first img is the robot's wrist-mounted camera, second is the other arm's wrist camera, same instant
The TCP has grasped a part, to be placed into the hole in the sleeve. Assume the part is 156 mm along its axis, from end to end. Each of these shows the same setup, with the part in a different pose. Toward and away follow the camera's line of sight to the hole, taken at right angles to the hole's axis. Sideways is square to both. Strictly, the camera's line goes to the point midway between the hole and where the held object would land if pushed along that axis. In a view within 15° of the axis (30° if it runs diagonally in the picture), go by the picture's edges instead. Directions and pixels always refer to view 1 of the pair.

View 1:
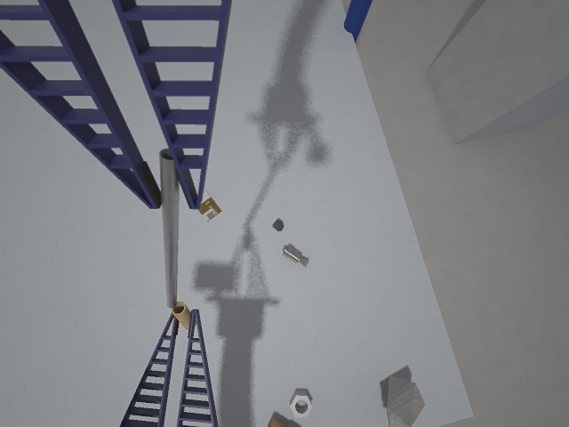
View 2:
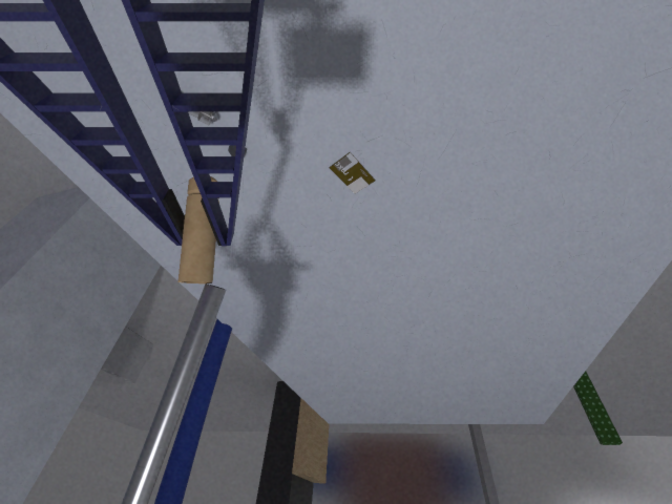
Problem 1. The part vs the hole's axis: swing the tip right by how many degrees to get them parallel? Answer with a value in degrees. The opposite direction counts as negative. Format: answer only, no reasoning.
17
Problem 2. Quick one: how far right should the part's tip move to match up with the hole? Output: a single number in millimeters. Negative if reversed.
6.0
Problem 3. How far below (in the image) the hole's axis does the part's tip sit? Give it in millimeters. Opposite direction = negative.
-3.3
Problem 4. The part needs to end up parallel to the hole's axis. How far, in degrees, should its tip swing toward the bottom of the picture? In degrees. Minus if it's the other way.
1

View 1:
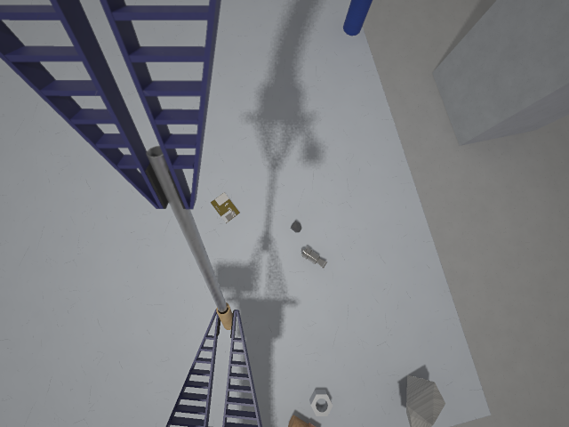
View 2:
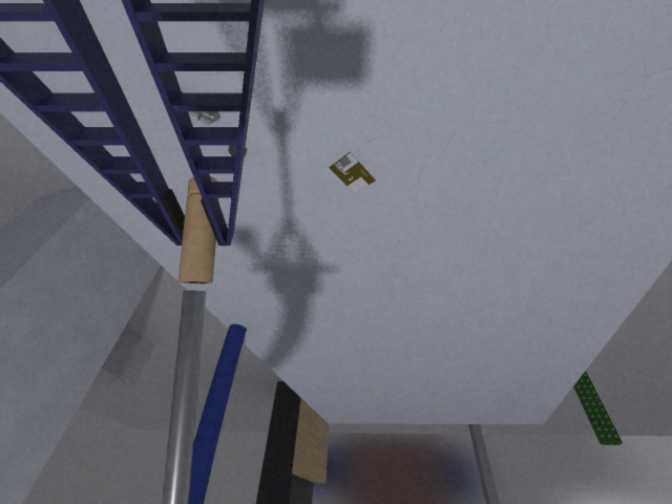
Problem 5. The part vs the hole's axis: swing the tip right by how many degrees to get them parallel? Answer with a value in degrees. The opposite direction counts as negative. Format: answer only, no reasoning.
0
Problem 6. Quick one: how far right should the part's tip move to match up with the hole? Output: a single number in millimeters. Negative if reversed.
0.0
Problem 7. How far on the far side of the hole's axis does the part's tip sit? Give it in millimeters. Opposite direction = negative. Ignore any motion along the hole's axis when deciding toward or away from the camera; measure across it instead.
0.0
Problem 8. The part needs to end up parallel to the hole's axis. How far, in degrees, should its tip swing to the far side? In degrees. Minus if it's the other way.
0
